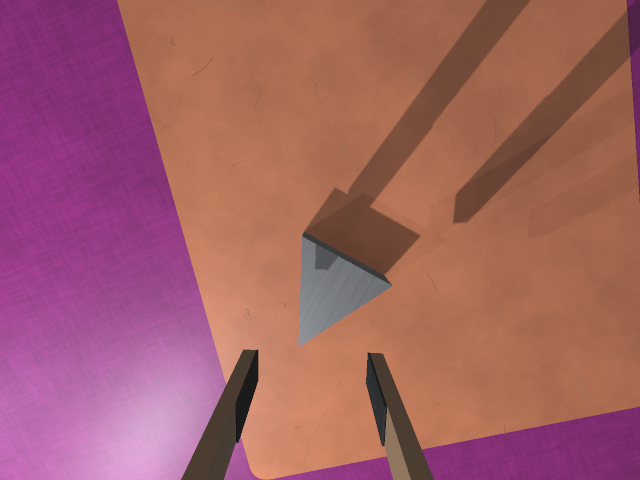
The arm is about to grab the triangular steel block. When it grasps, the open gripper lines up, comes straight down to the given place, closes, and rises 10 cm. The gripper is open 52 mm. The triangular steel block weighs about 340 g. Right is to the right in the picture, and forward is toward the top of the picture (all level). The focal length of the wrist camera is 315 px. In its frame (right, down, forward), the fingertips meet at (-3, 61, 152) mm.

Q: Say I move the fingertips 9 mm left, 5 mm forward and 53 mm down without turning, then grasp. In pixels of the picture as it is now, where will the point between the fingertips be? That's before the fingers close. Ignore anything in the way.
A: (299, 314)

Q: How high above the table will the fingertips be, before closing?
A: 9 mm

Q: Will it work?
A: No.

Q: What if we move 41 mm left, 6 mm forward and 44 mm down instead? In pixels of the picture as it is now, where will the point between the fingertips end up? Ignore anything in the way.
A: (246, 319)

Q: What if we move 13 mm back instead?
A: (312, 391)

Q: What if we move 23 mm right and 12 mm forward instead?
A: (360, 341)

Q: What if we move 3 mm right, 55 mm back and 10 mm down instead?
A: (319, 450)

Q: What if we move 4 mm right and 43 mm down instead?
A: (320, 328)

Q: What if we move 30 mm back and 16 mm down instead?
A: (313, 402)

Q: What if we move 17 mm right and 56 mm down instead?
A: (340, 319)
